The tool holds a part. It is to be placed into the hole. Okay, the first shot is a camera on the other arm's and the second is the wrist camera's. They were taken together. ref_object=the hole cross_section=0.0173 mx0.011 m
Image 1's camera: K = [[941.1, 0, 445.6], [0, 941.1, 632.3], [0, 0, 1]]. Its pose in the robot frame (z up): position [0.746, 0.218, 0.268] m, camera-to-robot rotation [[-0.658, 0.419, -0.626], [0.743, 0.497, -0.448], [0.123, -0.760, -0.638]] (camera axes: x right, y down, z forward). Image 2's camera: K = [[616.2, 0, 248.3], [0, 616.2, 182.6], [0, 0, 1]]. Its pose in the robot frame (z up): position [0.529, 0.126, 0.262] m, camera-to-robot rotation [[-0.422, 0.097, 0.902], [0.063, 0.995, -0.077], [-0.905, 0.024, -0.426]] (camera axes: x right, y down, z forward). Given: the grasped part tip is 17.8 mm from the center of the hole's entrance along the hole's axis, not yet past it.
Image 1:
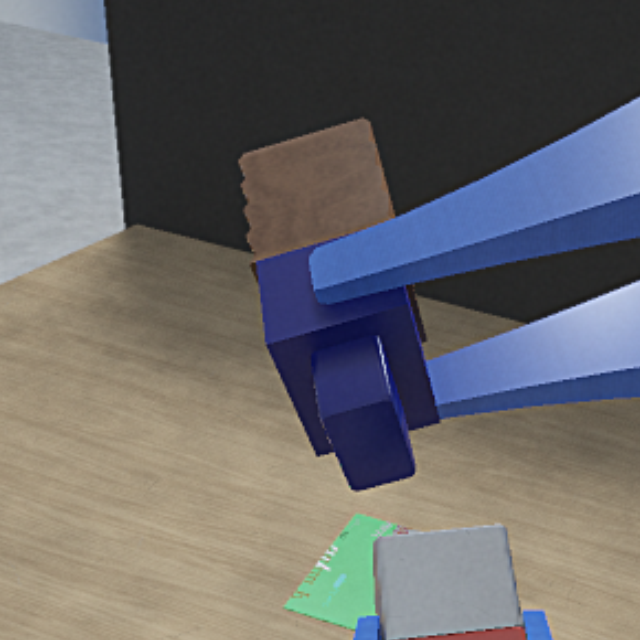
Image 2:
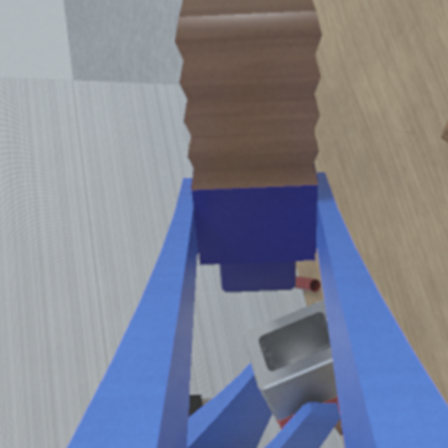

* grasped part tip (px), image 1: [370, 448]
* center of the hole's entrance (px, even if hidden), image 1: [435, 563]
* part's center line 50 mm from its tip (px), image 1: [331, 241]
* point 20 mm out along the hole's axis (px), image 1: [416, 438]
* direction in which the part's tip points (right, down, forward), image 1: [0.18, 0.82, -0.54]
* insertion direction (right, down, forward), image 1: [0.14, 0.94, -0.30]
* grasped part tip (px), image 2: [258, 276]
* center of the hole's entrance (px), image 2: [296, 340]
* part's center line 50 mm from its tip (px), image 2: [249, 73]
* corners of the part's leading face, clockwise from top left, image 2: [223, 263], [291, 260], [294, 290], [222, 293]
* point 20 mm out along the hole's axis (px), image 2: [272, 287]
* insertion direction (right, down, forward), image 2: [0.30, 0.74, 0.60]
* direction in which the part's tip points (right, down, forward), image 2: [0.04, 0.83, 0.56]
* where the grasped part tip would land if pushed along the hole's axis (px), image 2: [279, 322]
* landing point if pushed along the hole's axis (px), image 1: [385, 563]

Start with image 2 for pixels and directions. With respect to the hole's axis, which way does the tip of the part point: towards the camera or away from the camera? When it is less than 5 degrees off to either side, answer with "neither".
neither

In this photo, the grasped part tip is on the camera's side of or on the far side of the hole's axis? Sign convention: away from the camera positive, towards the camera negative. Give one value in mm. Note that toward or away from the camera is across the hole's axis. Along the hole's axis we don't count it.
+7

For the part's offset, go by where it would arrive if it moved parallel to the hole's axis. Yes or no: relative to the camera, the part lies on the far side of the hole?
Yes

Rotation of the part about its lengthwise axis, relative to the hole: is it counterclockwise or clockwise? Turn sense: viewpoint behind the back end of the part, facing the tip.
clockwise

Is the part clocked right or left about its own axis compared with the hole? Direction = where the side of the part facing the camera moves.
left

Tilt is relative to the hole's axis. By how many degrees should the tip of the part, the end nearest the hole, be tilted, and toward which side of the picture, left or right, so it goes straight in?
16° to the right

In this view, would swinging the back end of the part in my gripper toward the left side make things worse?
No

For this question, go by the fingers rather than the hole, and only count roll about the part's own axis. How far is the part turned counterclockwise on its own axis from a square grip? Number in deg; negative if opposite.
0
